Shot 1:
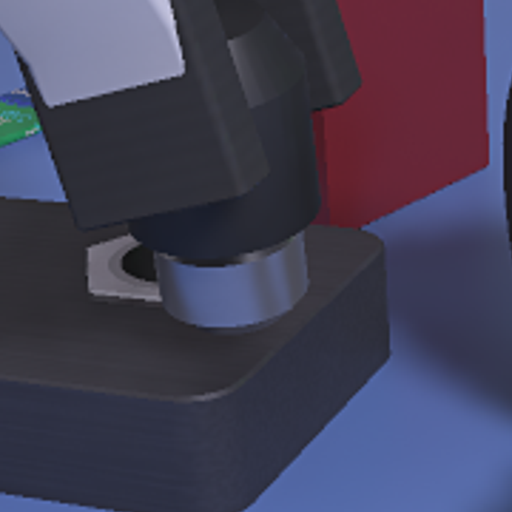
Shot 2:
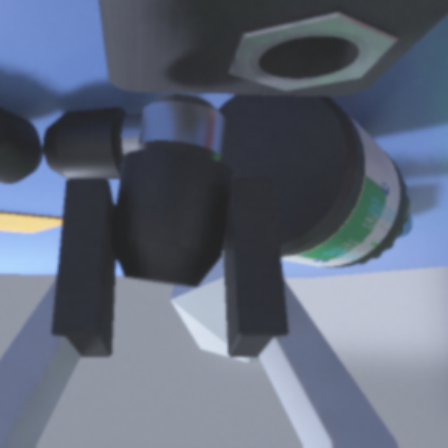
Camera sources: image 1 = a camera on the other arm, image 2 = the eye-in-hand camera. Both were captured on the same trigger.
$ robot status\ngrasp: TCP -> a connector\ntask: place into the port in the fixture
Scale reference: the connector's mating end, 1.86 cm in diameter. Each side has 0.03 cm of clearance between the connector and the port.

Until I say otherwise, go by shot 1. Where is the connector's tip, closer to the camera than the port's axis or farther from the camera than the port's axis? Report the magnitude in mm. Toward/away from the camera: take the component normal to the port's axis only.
28 mm closer
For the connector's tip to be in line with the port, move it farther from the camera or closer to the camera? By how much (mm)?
28 mm farther
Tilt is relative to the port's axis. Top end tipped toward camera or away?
toward
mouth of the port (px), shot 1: [190, 258]
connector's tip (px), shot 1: [236, 307]
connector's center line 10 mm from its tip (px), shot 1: [227, 238]
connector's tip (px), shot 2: [186, 105]
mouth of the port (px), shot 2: [307, 59]
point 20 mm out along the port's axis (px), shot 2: [312, 157]
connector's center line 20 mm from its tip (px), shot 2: [173, 192]
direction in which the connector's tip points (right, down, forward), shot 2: [0.14, -0.97, 0.18]
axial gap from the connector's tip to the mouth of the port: 3 mm
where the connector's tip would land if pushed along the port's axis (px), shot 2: [186, 90]
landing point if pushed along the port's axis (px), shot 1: [238, 333]
